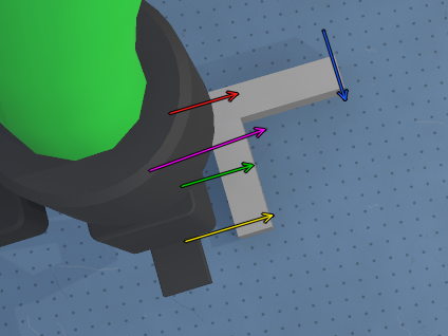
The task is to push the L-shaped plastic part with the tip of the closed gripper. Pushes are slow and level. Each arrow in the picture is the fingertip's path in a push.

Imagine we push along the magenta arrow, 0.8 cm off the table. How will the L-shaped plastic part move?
It slides along with almost no turn.
